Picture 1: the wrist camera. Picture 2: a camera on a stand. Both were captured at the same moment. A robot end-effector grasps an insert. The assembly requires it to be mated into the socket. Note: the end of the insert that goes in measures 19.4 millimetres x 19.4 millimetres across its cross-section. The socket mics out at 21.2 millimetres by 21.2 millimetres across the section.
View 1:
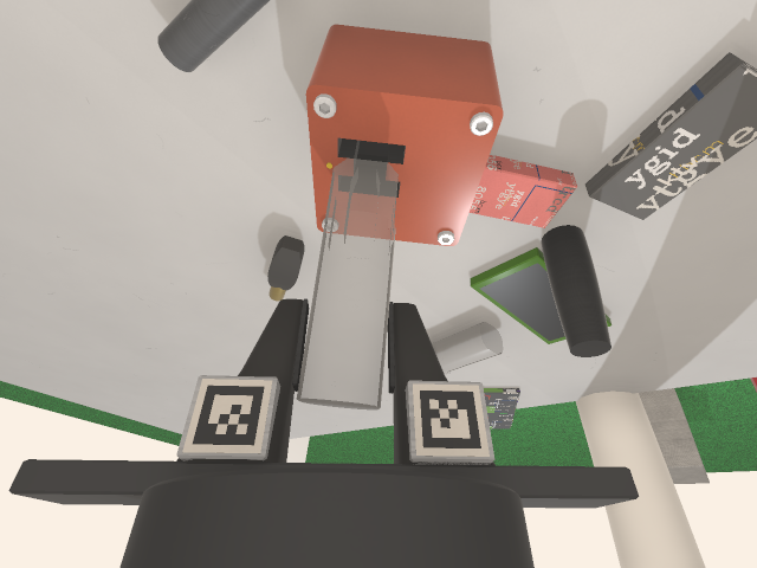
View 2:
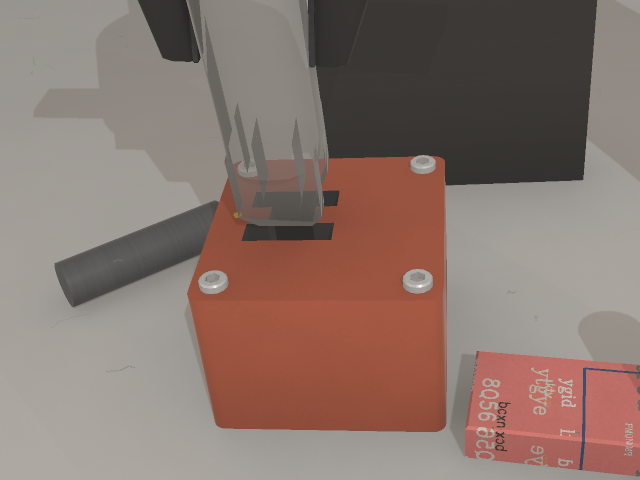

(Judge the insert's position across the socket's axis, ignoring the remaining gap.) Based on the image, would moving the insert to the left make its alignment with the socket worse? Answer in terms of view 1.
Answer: Yes
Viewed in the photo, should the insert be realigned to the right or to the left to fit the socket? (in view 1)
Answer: Right
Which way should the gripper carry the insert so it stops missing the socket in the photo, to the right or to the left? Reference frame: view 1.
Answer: It should carry it to the right.
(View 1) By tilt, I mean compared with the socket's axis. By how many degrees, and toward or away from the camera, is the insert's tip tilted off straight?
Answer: 14 degrees, toward the camera.
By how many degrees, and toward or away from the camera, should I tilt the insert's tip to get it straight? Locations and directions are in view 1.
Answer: 14 degrees, away from the camera.
